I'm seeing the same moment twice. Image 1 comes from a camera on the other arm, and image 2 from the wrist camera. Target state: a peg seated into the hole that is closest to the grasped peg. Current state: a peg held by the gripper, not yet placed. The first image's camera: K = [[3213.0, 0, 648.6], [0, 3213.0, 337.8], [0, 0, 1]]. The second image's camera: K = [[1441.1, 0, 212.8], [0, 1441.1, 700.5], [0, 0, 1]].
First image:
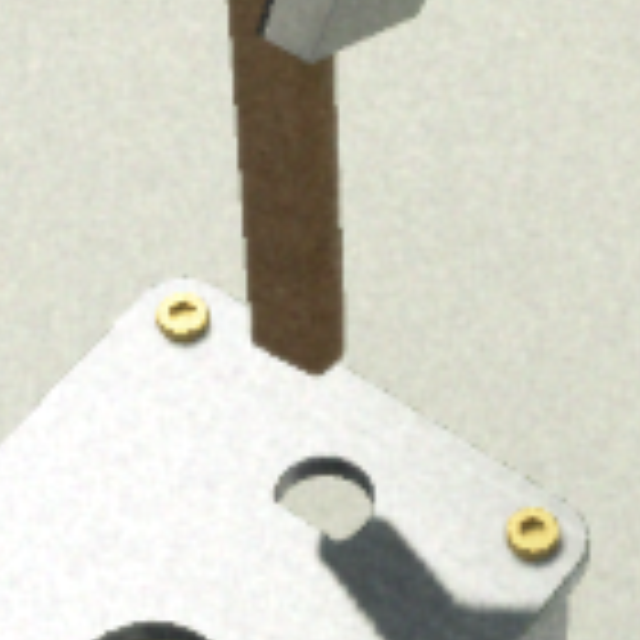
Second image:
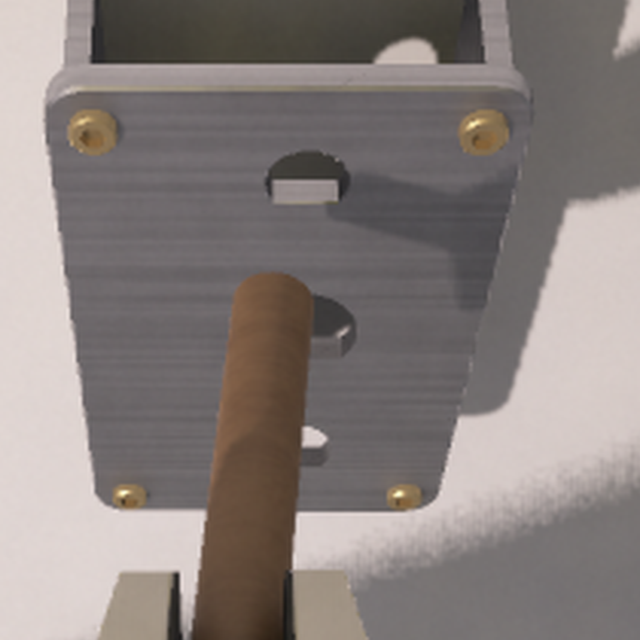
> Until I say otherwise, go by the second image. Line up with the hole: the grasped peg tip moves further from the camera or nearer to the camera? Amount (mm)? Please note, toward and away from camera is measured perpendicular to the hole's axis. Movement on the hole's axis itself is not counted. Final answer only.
2.9 mm further
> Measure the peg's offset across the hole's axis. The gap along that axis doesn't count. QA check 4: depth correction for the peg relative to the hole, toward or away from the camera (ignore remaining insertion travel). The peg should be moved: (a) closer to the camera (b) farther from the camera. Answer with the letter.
b
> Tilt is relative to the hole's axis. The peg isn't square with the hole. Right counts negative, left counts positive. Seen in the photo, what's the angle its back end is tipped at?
5°
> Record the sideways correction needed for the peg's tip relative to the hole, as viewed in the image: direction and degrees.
Left, 5°
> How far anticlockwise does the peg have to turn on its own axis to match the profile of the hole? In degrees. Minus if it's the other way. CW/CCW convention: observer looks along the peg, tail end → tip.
-1
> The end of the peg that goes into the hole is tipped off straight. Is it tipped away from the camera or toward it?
away
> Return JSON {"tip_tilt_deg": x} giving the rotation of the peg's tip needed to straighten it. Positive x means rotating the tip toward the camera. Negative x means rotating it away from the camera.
{"tip_tilt_deg": 7}
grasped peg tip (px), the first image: (298, 346)
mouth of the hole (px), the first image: (323, 498)
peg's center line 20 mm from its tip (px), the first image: (290, 192)
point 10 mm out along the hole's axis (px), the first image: (320, 443)
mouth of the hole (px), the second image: (307, 184)
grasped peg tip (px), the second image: (273, 302)
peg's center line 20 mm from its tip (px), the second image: (258, 441)
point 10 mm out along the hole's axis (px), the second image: (309, 251)
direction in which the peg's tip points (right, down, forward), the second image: [0.10, -0.85, 0.52]
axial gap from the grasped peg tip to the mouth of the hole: 19.4 mm
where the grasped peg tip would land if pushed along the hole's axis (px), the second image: (271, 166)
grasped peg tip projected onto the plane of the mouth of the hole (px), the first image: (305, 458)
